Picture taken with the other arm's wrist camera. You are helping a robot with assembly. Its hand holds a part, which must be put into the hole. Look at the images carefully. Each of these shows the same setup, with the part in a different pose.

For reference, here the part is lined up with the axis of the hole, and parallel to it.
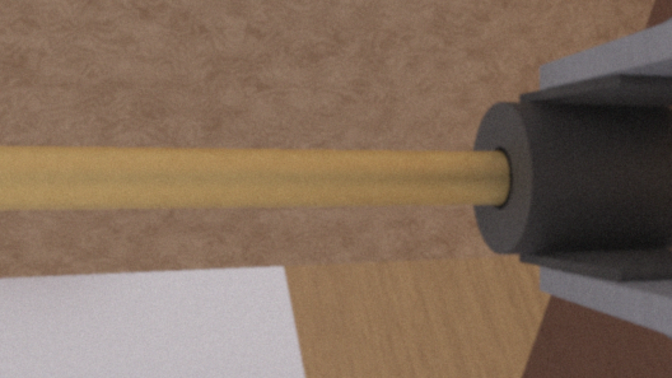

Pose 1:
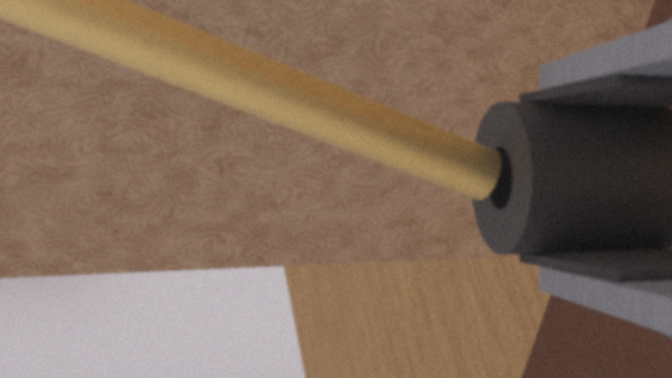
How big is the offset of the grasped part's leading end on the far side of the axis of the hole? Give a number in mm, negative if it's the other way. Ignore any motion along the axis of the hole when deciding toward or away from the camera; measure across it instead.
1.4
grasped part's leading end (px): [486, 175]

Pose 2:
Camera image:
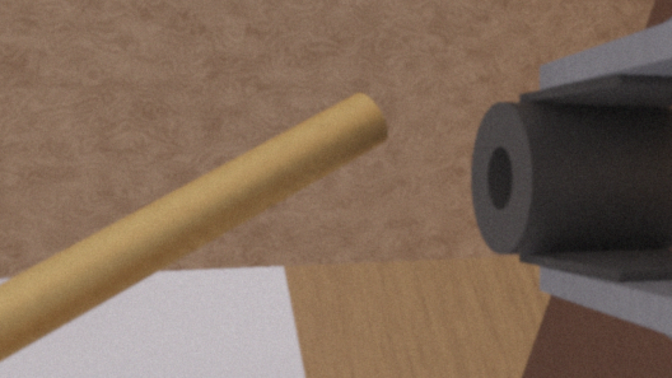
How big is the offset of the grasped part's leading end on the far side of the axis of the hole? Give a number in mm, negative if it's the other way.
0.0
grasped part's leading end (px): [370, 118]

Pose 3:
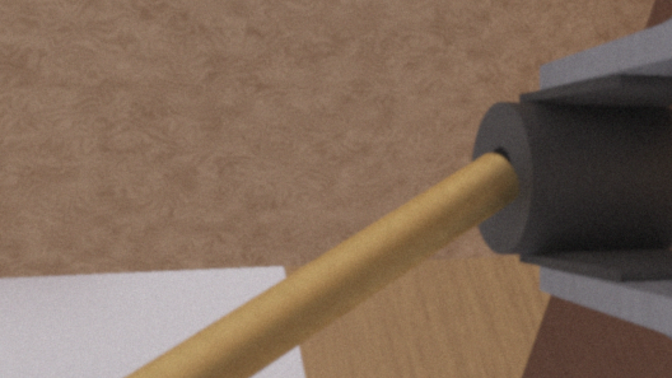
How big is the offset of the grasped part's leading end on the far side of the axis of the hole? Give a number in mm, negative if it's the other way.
-4.2
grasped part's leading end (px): [498, 178]

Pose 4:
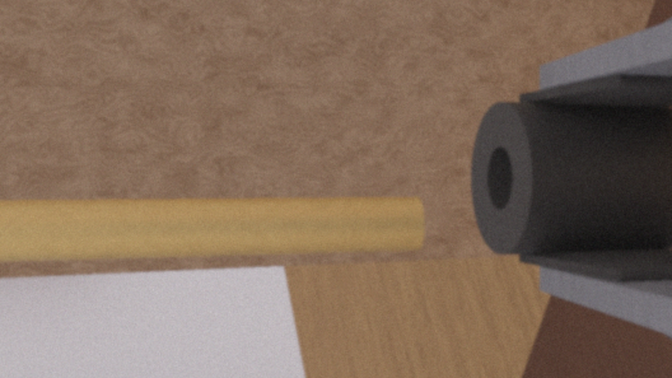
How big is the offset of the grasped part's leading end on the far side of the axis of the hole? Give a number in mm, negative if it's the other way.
2.9
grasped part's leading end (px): [417, 223]

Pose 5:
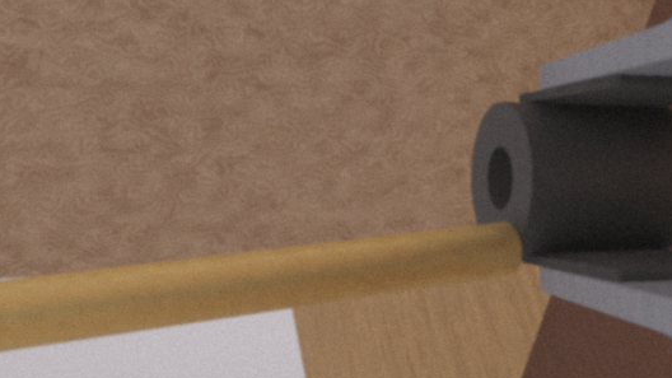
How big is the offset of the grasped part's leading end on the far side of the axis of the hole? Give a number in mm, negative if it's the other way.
-3.6
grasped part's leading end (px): [506, 249]

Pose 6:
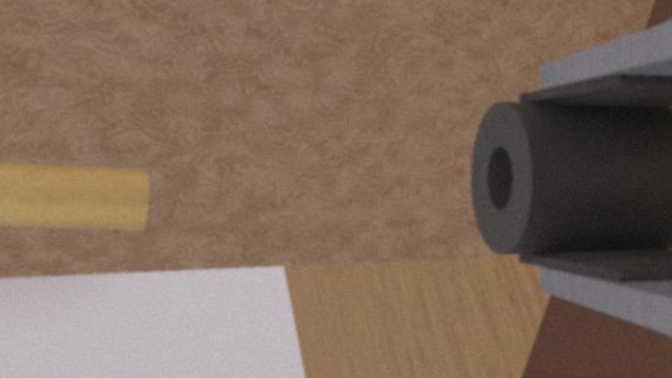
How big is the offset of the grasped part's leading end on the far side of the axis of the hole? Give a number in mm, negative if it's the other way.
2.5
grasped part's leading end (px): [144, 199]
